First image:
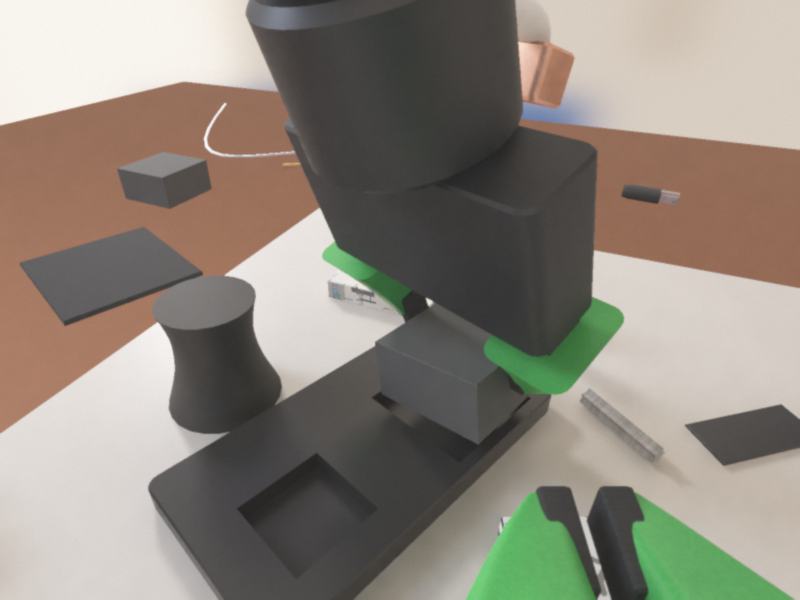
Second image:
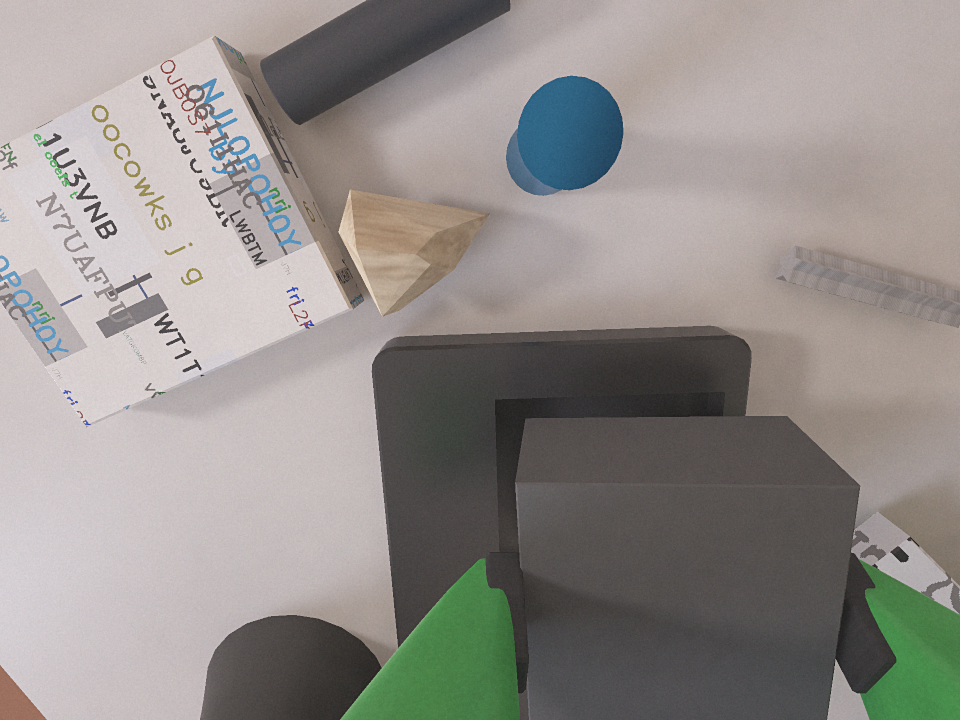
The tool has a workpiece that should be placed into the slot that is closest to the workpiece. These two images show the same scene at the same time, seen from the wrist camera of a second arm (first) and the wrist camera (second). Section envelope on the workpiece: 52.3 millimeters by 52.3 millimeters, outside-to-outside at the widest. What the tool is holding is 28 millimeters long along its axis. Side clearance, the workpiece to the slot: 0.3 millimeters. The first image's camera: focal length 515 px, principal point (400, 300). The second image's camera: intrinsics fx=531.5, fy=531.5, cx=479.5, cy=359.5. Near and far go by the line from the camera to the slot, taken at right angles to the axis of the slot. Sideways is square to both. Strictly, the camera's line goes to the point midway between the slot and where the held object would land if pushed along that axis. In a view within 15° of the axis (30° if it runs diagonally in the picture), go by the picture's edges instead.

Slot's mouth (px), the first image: (451, 397)
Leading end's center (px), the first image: (464, 386)
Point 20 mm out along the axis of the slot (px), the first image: (454, 365)
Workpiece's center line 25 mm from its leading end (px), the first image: (462, 338)
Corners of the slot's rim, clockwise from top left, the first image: (371, 397), (444, 347), (531, 398), (459, 463)
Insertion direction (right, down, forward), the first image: [-0.01, 0.84, 0.55]
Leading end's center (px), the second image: (648, 525)
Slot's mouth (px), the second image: (606, 498)
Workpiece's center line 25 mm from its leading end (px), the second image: (671, 607)
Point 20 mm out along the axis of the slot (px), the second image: (628, 548)
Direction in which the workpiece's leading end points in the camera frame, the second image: [0.14, -0.28, 0.95]
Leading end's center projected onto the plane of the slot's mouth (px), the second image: (634, 498)
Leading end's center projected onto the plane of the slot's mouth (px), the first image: (462, 405)
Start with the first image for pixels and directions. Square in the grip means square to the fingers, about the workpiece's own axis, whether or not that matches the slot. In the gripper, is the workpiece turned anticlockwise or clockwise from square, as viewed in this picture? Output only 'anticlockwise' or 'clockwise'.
anticlockwise
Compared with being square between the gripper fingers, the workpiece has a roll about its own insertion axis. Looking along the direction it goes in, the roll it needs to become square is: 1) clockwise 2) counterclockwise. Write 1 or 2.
1
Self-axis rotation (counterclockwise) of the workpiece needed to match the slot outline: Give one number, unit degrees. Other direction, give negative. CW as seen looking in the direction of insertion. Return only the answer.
-2
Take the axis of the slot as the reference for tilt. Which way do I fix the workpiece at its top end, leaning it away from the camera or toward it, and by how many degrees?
Toward the camera, 4°
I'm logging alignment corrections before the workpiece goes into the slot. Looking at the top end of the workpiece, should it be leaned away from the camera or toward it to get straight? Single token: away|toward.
toward
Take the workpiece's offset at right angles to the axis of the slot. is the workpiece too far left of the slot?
no
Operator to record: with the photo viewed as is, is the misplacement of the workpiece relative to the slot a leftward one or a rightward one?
Rightward
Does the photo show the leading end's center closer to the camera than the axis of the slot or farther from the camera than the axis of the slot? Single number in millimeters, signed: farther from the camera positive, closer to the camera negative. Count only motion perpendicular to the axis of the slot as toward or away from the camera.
-4.1
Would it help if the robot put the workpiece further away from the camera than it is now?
Yes
